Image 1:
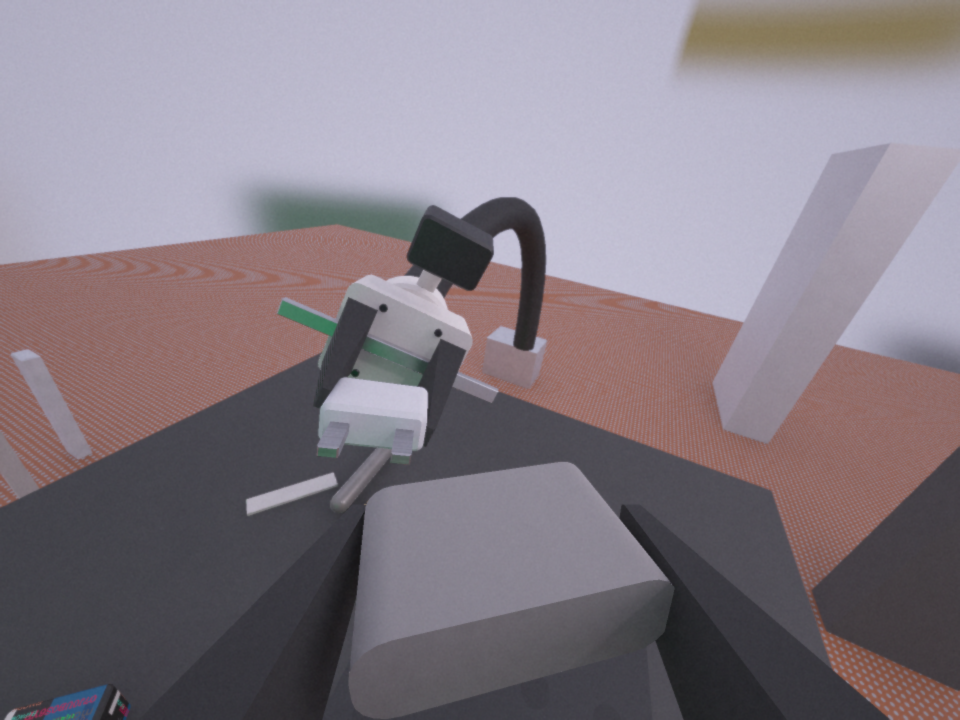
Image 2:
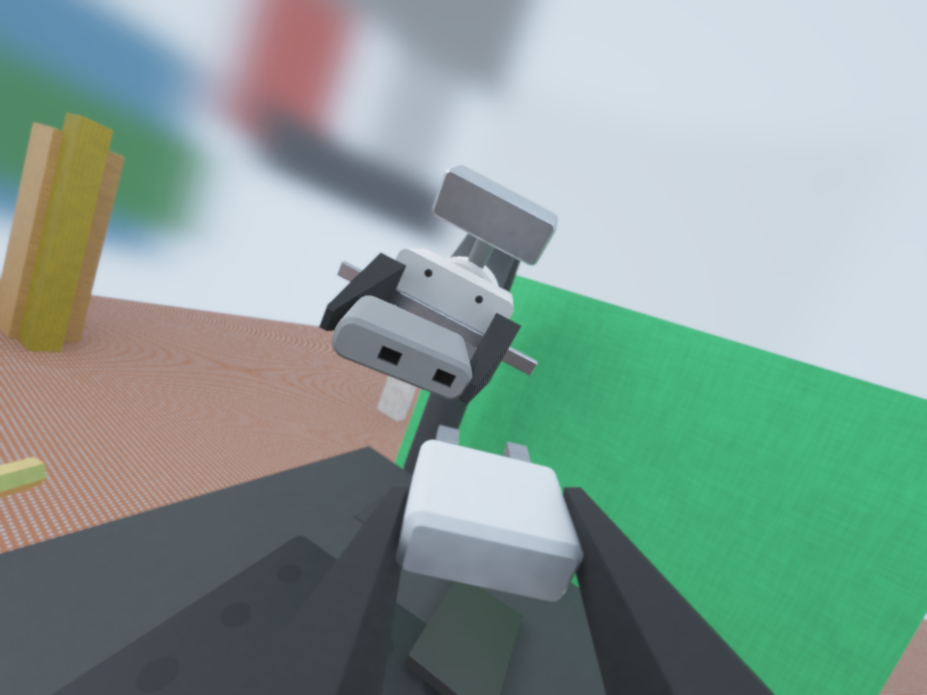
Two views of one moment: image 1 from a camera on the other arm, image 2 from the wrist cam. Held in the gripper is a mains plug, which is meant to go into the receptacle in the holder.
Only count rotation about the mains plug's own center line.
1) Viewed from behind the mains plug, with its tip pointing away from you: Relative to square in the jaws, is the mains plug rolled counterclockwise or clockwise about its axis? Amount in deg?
16° clockwise
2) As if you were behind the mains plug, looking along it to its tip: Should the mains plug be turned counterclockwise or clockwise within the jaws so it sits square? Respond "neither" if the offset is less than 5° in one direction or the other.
Counterclockwise
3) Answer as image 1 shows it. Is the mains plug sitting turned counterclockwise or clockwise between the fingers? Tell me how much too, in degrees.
16° counterclockwise
